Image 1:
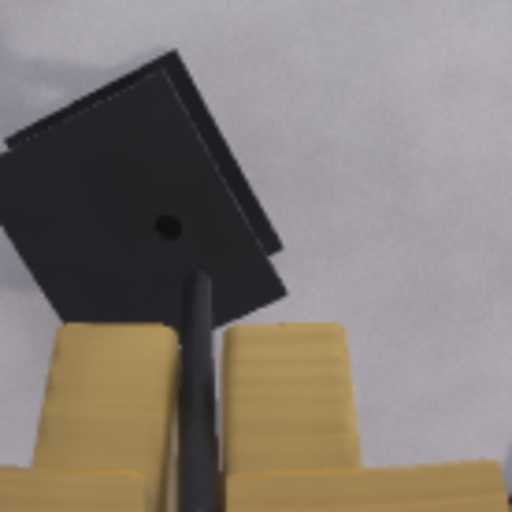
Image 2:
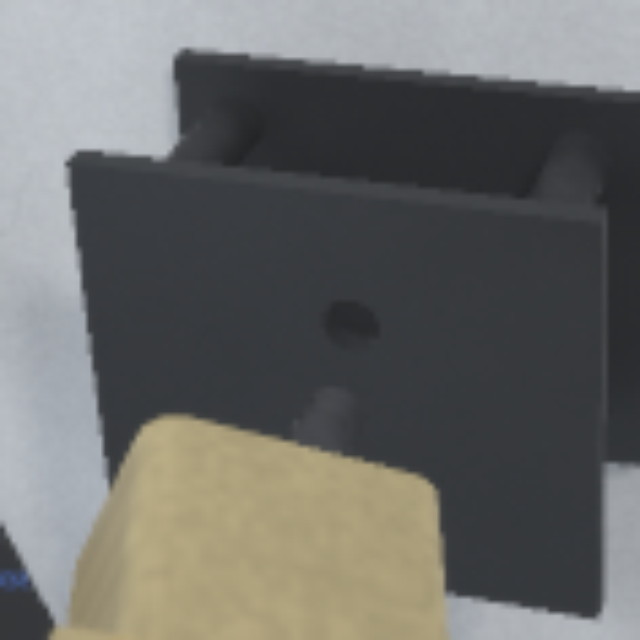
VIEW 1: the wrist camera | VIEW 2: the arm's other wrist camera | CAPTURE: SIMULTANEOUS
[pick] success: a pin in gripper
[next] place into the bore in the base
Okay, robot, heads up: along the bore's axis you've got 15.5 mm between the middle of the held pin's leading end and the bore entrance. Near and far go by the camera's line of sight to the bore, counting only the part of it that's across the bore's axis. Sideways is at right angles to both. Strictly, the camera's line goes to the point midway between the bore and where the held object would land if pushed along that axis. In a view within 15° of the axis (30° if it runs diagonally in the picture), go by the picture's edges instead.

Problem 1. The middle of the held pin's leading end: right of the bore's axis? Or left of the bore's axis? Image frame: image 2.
right

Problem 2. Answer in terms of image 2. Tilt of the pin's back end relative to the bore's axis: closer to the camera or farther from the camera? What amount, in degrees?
Can't tell exactly from this view: probably between 8° closer and 21° farther. A closer look or another angle would help.

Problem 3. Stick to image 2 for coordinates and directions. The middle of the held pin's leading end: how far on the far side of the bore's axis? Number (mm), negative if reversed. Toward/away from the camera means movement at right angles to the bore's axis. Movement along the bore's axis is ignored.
-6
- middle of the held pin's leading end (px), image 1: (196, 283)
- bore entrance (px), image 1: (167, 228)
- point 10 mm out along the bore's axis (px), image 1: (161, 253)
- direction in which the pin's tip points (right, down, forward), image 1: [-0.14, -0.19, 0.97]
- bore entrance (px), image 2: (351, 326)
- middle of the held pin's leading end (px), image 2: (336, 412)
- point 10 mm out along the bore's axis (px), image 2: (305, 402)
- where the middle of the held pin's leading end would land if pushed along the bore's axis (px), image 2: (406, 289)
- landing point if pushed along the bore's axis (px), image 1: (203, 241)
